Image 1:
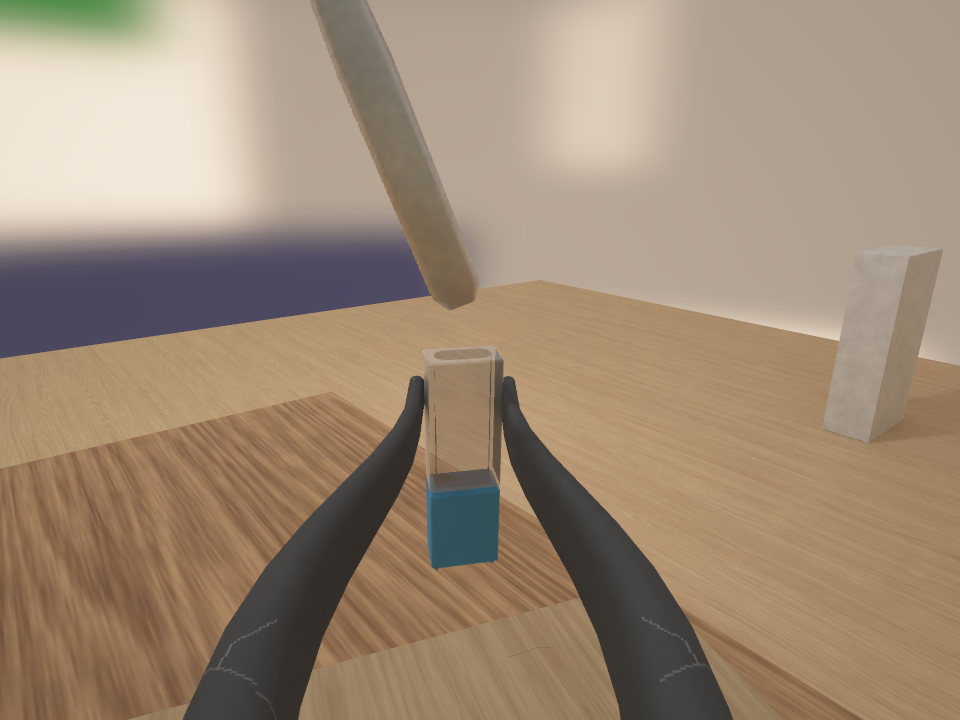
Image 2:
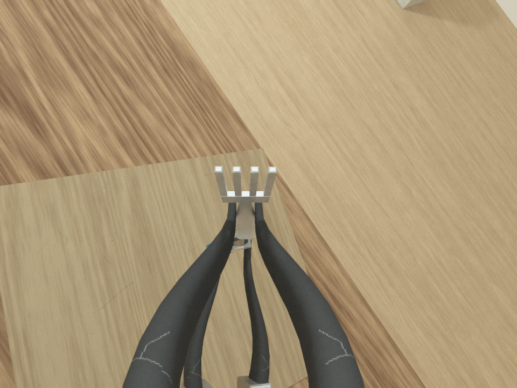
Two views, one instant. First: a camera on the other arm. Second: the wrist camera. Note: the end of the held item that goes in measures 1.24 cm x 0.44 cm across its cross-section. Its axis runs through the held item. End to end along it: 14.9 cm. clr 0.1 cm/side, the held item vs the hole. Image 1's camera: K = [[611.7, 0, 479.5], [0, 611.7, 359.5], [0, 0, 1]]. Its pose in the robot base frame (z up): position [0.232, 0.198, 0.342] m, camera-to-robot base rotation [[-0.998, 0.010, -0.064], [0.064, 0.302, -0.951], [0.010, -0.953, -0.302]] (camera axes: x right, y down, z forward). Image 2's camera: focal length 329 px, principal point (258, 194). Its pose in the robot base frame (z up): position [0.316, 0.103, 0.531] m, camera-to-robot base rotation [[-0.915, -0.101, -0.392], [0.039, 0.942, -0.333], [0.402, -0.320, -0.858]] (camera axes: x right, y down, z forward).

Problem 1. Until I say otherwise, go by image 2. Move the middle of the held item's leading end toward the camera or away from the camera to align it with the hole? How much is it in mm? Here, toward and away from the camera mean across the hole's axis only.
0 mm
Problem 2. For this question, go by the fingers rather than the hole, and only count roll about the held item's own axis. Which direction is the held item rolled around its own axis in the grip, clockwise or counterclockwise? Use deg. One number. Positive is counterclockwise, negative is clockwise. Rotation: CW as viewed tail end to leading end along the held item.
0
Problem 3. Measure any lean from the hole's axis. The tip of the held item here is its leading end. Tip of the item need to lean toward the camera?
Yes
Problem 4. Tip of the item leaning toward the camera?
No
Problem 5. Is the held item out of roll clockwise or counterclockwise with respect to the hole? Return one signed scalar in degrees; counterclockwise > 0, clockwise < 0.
-8
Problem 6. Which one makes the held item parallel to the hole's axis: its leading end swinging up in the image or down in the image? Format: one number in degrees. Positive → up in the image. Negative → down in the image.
7
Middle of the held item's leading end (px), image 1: (462, 304)
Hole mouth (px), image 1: (462, 354)
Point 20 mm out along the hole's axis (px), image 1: (463, 275)
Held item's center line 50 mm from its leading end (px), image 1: (376, 94)
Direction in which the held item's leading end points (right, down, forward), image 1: [0.35, 0.86, 0.38]
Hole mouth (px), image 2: (239, 241)
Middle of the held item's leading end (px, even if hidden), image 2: (245, 236)
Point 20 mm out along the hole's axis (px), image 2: (249, 238)
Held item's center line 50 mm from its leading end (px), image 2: (245, 225)
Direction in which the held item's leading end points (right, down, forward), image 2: [-0.04, 0.26, 0.96]
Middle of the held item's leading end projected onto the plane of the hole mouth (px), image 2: (239, 239)
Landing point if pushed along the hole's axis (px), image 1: (461, 351)
